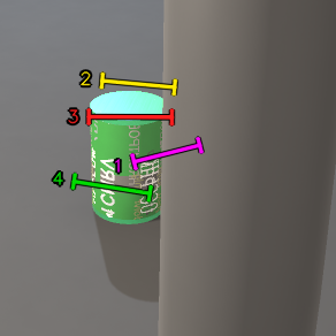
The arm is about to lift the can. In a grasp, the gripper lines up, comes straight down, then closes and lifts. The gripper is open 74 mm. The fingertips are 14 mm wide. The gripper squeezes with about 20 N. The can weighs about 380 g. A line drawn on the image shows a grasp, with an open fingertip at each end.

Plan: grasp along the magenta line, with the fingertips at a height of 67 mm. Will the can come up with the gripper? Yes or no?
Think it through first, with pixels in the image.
Open fingertips: (134, 161) and (199, 145)
Way in: a finger hits the can at (128, 117).
Answer: No
